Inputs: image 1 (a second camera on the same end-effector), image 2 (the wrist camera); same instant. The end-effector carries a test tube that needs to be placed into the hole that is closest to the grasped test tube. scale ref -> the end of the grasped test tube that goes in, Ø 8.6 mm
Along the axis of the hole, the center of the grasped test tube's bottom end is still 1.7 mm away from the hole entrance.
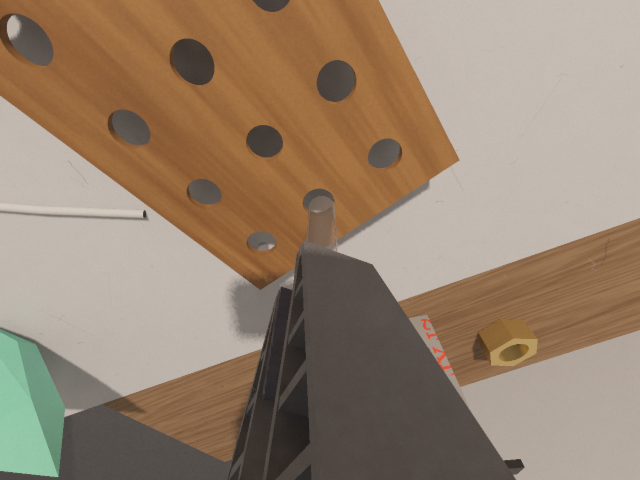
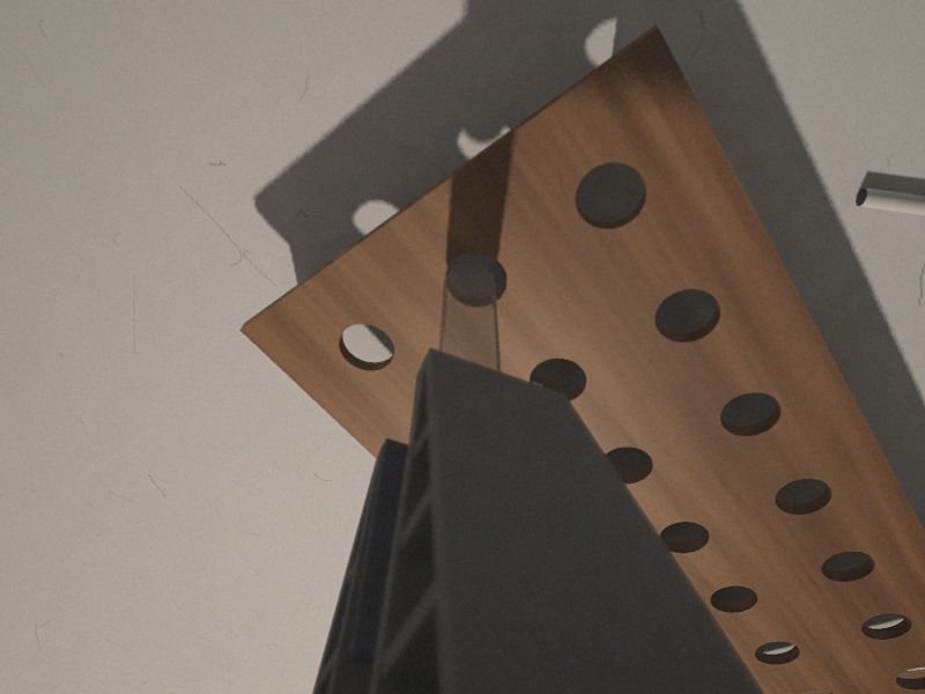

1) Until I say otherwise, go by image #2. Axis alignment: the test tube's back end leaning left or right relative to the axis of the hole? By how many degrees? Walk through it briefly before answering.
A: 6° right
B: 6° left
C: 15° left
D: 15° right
Tip at (469,282)
20 mm back along its center line: (469,353)
If it were straight, that would be at (455,350)
The difference has a component of 14.0 px right
At about 7.11 px/mm, that's 14.0 / 7.11 = 2.0 mm
Its back end leans asin(2.0 / 20) = 6° that way, so its tip points left
=> A

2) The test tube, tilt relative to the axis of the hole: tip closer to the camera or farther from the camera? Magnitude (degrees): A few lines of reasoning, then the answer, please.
Tip at (469,282)
20 mm back along its center line: (469,353)
If it were straight, that would be at (455,350)
The difference has a component of 0.2 px farther from the camera
At about 5.79 px/mm, that's 0.2 / 5.79 = 0.0 mm
Its back end leans asin(0.0 / 20) = 0° that way
=> 0°

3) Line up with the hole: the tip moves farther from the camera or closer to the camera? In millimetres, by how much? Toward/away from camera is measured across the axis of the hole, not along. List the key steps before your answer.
Image #2: tip at (469,282), hole at (476,280)
Image #1: tip at (322,206), hole at (318,203)
Let g be the gap along the axis, d the offset away from image #2's camera, and s the offset to the right in image #2
s ≈ -1.0 mm
In image #2 it looks 0.6 mm out along the axis: 0.48 g + 0.88 d + 0.01 s = 0.6
In image #1 it looks 1.3 mm out along the axis: 0.5 g - 0.82 d - 0.26 s = 1.3
Solving: g = 1.7 mm, d = -0.2 mm
=> Farther, 0.2 mm

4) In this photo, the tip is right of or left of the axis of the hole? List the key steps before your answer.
Tip at (469,282), hole at (476,280)
Gap along the axis ≈ 1.7 mm
Pushed straight in, it lands at (470,277)
Its miss has a component of 5.9 px left
Scale that way ≈ 5.89 px/mm
Offset = 5.9 / 5.89 = 1.0 mm
=> Left

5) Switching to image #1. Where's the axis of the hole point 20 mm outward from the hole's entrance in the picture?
(324,238)

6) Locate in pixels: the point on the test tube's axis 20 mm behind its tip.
(321,242)

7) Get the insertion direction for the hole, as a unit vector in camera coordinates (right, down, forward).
[-0.09, -0.59, 0.80]

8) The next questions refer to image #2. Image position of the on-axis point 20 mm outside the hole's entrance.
(463,346)

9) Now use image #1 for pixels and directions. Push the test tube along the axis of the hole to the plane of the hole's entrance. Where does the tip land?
(321,203)

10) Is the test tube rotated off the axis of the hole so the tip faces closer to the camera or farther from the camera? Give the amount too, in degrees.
Farther, 2°

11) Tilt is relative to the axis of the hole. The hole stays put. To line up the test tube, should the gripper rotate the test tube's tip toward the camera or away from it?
Rotate the tip 2° toward the camera.

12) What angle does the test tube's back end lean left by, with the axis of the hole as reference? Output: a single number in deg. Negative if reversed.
5

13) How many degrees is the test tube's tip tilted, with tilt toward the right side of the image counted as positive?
5°
